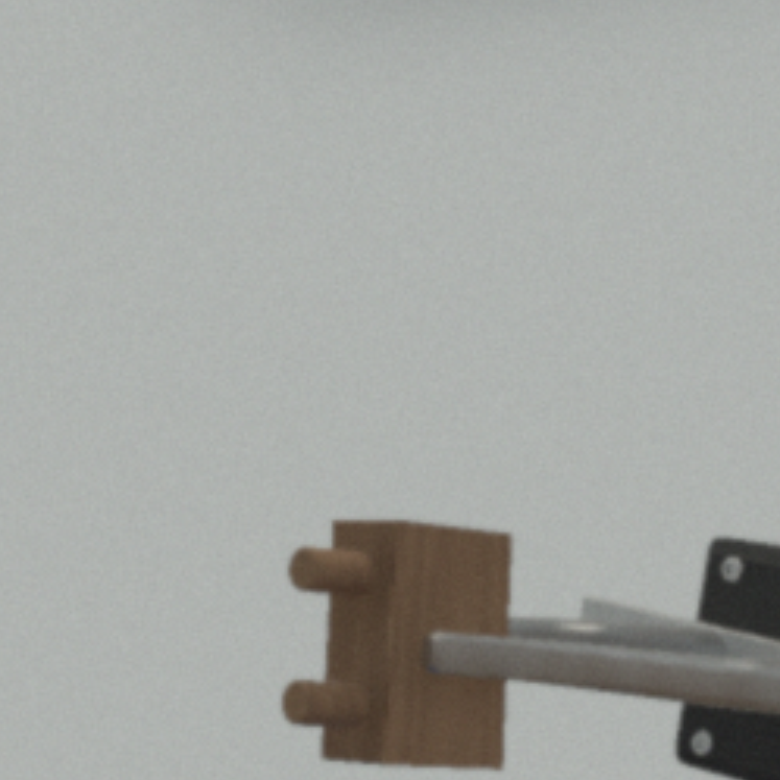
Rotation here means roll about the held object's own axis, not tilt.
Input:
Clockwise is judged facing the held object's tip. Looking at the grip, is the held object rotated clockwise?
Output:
No
